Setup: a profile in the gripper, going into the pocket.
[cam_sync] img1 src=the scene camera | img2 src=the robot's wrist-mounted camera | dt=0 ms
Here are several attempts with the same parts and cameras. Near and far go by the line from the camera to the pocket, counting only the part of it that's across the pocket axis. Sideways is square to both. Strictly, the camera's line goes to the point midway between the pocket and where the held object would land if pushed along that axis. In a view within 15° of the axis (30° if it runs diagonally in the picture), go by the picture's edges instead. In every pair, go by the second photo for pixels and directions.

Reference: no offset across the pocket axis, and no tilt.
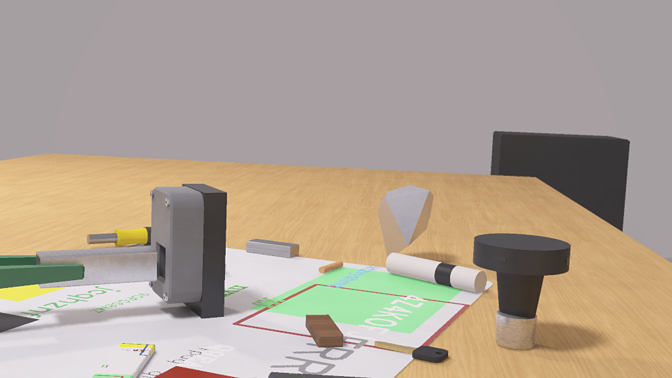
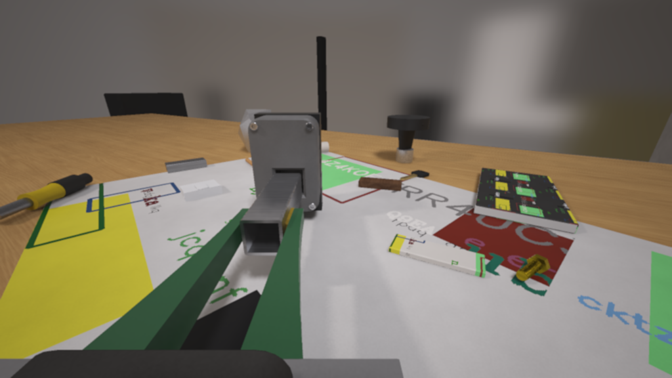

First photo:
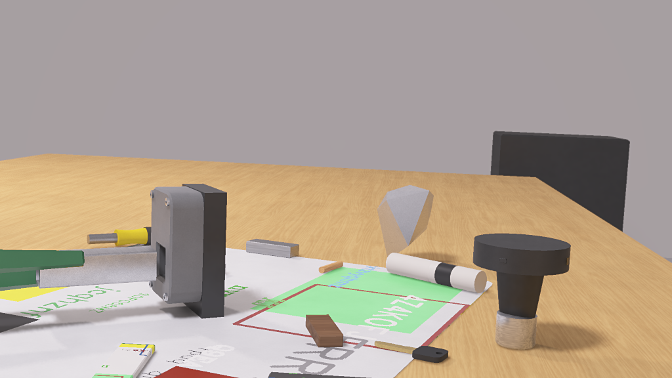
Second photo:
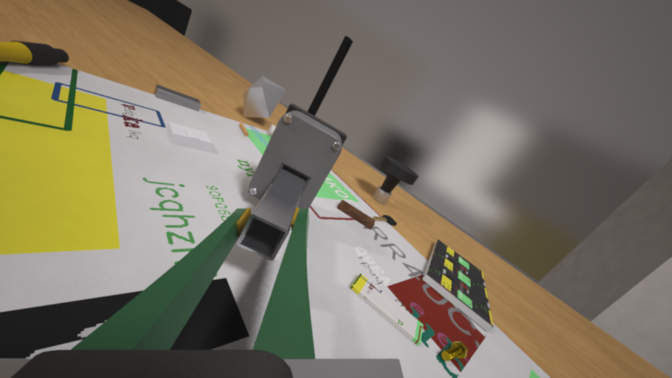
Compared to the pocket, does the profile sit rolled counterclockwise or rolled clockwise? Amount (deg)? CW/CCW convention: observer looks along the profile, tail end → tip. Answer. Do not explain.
0.0°
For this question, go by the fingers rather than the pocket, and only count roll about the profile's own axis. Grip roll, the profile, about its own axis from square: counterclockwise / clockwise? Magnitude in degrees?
Clockwise, 29.4°
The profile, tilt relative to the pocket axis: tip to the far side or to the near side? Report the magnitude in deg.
0.0°
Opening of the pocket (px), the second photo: (289, 183)

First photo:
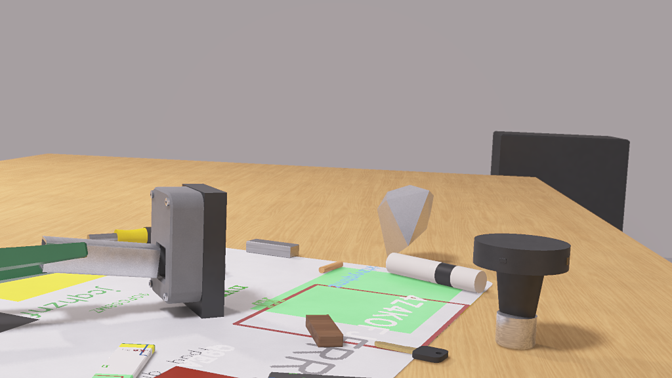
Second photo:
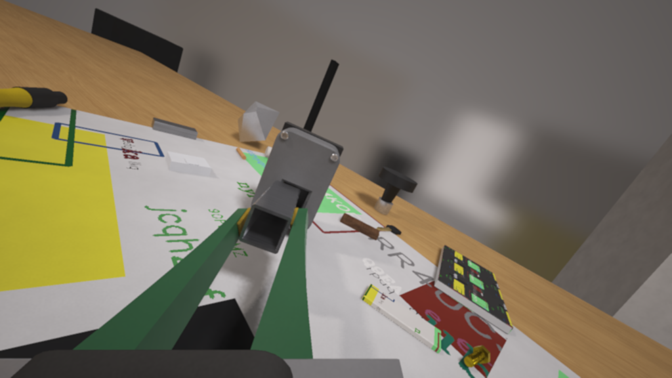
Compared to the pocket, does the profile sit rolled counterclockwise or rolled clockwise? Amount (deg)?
Counterclockwise, 0.2°
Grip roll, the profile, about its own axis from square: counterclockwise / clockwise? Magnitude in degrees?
Clockwise, 23.8°
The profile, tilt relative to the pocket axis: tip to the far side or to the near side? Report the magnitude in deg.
Far side, 6.7°
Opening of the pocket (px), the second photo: (291, 199)

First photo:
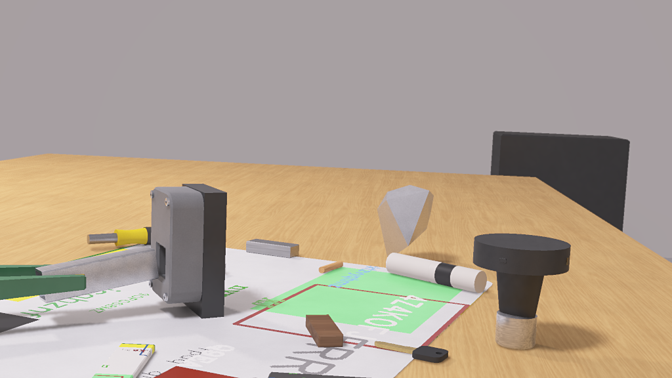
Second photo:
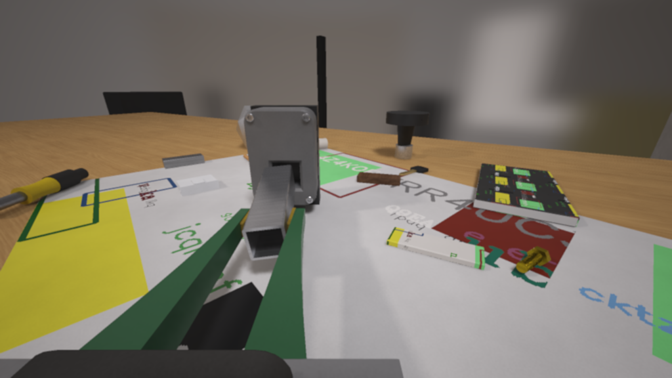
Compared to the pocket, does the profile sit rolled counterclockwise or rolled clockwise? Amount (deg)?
Counterclockwise, 4.2°
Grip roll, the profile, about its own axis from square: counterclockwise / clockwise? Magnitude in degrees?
Counterclockwise, 3.9°
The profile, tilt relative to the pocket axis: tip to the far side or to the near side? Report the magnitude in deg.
Near side, 3.1°
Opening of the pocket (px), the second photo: (286, 176)

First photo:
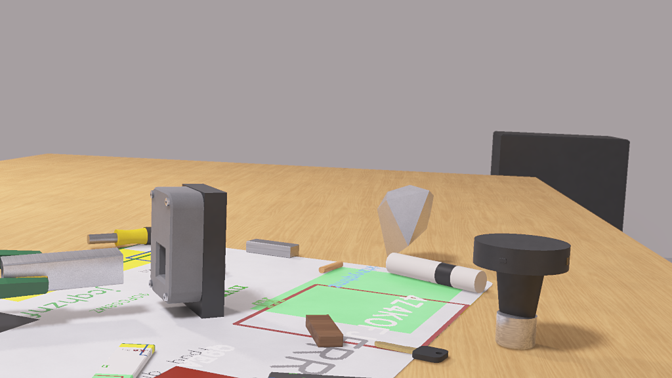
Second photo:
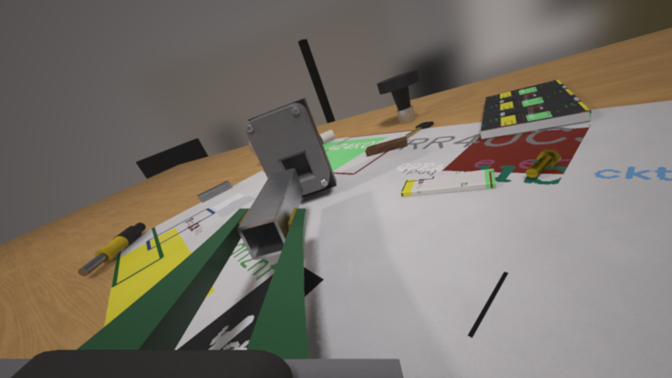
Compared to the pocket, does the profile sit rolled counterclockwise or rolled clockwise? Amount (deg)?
Clockwise, 3.7°
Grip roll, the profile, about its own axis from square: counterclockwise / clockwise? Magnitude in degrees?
Counterclockwise, 16.0°
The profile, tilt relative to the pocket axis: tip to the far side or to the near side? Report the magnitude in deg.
Near side, 1.0°
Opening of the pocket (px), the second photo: (297, 168)

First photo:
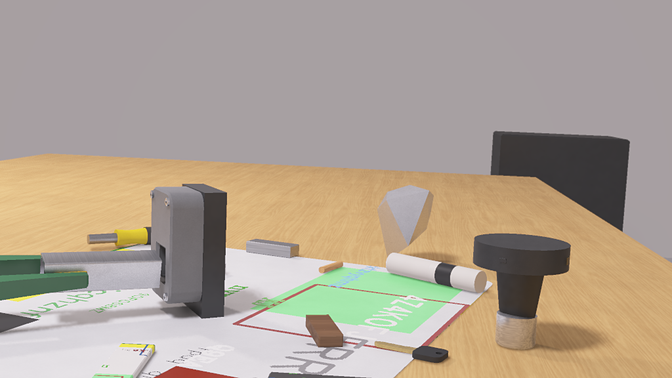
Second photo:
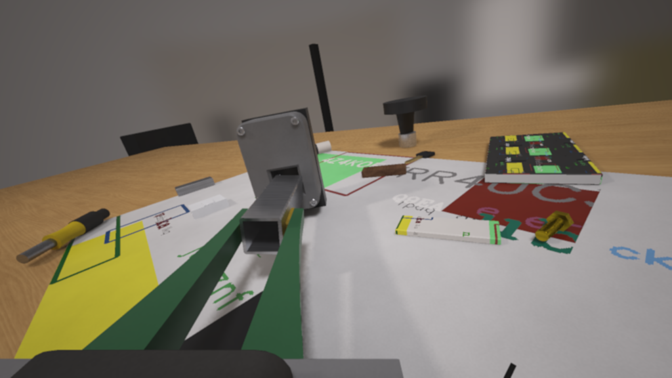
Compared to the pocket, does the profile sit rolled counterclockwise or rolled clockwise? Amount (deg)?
Clockwise, 10.3°
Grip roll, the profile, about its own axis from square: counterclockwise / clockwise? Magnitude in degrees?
0.0°
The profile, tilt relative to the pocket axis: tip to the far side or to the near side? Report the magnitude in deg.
Far side, 0.8°
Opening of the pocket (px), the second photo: (286, 182)
